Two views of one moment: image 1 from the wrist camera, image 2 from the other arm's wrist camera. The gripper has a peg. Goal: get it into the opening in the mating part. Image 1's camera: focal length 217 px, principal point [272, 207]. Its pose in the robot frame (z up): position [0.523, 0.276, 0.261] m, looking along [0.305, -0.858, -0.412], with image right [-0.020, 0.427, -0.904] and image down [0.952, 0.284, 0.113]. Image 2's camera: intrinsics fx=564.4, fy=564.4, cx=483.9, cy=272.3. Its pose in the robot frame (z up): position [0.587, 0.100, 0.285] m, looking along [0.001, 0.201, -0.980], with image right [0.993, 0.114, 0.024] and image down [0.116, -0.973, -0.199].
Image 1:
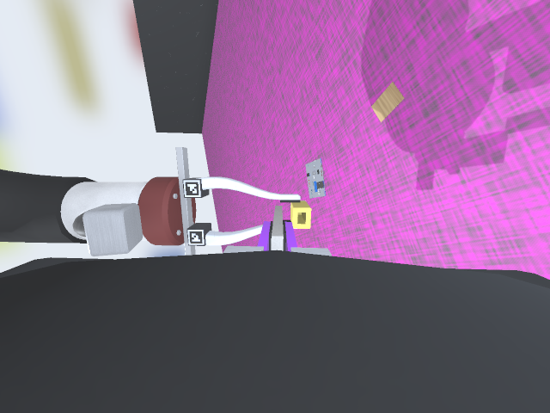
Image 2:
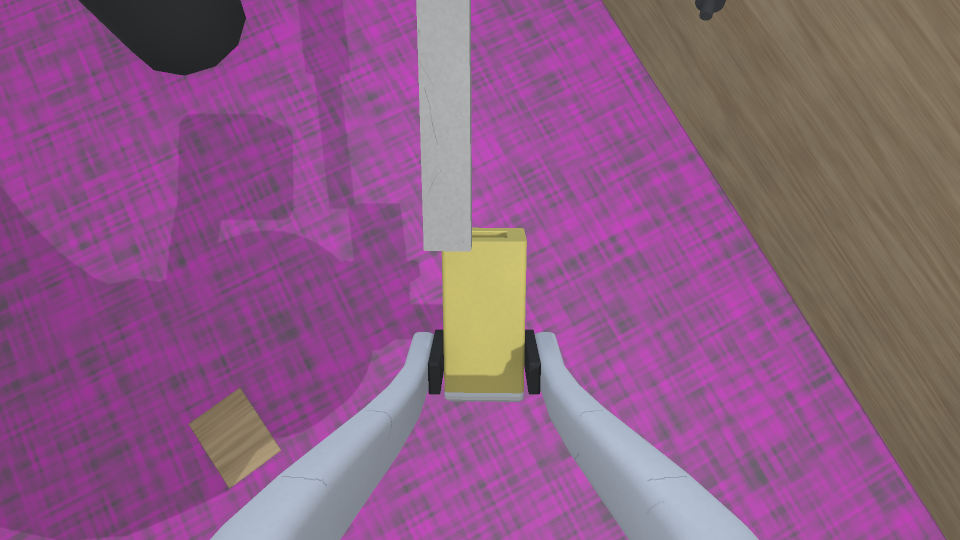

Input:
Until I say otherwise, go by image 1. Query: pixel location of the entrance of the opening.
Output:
[301, 218]
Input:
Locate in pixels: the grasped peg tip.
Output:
[278, 210]
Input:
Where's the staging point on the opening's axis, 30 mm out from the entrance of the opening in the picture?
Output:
[306, 228]
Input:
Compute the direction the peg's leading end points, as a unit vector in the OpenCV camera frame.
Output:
[0.04, -0.20, 0.98]
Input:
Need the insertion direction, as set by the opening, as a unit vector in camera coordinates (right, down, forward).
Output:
[0.03, -0.20, 0.98]
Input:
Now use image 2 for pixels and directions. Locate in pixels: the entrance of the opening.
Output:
[484, 234]
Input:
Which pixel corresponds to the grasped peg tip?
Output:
[448, 247]
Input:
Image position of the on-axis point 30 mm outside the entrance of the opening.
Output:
[484, 92]
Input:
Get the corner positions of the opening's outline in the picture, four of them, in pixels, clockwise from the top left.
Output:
[463, 231], [506, 231], [506, 237], [461, 237]
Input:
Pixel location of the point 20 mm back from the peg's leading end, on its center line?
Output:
[446, 138]
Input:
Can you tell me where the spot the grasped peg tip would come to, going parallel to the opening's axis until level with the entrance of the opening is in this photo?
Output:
[448, 255]
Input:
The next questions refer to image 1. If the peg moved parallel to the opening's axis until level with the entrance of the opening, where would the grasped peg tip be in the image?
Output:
[278, 210]
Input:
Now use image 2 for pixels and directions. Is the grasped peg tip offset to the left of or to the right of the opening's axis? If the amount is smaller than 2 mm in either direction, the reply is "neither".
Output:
left
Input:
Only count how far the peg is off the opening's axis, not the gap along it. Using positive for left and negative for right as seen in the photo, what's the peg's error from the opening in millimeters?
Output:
+7.4 mm
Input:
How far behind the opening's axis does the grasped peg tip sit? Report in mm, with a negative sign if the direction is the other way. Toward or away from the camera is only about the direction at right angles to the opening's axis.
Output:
-19.2
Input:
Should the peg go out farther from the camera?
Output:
Yes
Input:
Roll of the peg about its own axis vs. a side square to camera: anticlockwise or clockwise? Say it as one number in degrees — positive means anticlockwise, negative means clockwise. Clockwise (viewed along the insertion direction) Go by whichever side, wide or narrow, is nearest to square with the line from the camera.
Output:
-5
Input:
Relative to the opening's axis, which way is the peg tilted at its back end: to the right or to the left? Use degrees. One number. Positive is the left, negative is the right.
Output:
0
